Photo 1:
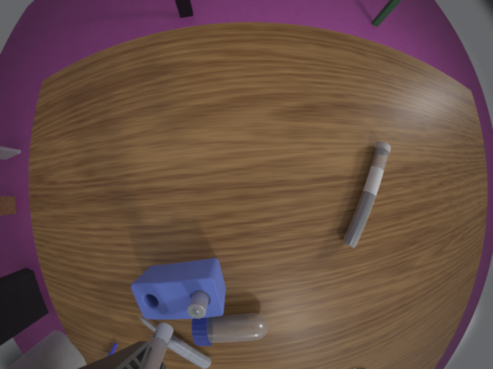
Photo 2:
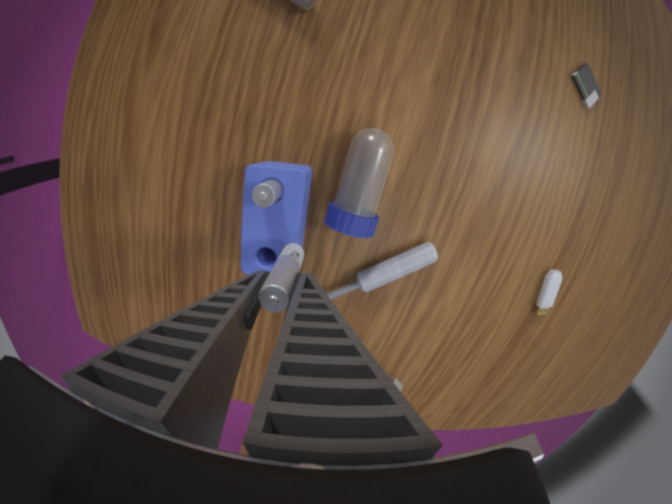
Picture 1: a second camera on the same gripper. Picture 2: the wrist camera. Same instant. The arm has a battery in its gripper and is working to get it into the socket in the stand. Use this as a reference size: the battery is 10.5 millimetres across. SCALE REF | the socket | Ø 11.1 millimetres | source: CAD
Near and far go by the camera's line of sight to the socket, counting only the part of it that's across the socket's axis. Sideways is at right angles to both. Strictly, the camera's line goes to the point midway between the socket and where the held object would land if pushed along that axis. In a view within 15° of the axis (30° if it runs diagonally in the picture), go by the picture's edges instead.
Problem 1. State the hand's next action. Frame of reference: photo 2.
Move the battery 11.3 mm left and 14.4 mm away from the camera. Then slide it straight in.
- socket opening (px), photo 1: (150, 301)
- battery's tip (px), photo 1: (165, 328)
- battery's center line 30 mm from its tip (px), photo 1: (151, 359)
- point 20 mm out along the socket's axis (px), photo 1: (138, 317)
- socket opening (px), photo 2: (265, 257)
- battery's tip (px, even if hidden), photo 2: (293, 253)
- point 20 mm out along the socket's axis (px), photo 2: (255, 274)
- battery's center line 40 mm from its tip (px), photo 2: (275, 293)
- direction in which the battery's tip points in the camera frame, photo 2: [0.03, -0.34, 0.94]
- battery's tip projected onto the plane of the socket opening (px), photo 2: (296, 245)
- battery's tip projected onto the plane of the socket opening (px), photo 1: (170, 319)
